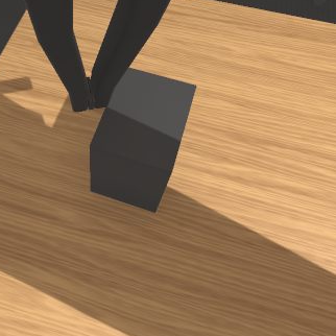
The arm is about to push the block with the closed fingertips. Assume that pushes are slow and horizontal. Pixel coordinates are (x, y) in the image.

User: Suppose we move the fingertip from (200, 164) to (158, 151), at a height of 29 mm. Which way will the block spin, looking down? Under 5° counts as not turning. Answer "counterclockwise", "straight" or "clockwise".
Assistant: straight
